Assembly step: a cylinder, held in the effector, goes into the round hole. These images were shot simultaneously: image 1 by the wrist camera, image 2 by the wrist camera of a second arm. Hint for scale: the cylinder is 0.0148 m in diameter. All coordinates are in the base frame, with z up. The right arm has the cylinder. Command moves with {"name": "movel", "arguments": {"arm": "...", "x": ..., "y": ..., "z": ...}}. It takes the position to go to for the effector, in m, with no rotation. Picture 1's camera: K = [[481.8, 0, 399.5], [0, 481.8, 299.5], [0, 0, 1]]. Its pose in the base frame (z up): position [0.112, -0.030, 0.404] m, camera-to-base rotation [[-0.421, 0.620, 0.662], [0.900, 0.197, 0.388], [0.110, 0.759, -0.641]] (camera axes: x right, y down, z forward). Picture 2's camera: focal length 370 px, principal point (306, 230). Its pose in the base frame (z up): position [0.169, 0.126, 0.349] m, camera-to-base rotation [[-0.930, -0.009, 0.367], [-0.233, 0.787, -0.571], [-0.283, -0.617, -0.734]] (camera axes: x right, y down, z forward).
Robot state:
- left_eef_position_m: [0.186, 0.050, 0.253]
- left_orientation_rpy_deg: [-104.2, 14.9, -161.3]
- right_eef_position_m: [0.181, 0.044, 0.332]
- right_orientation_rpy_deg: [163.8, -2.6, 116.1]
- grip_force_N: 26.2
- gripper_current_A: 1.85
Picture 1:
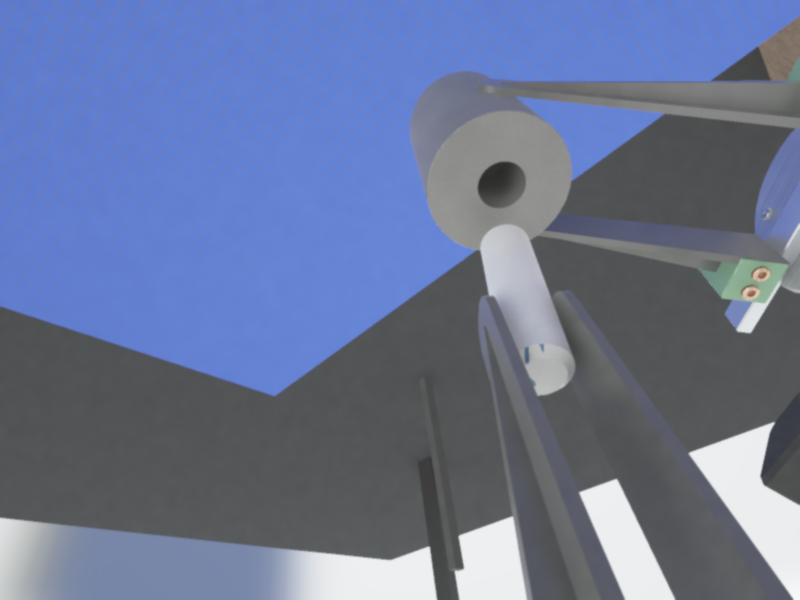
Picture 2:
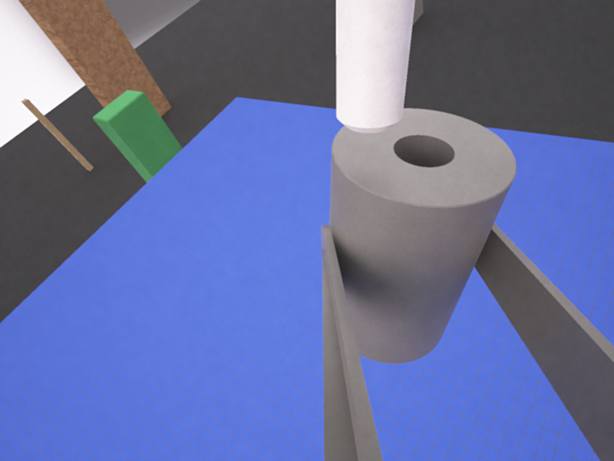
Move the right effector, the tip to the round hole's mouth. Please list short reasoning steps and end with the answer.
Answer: Now at [0.181, 0.044, 0.332]
Move by [-0.011, -0.005, -0.013]
x: 0.181 - 0.011 = 0.170
y: 0.044 - 0.005 = 0.039
z: 0.332 - 0.013 = 0.319
So: {"name": "movel", "arguments": {"arm": "right", "x": 0.170, "y": 0.039, "z": 0.319}}
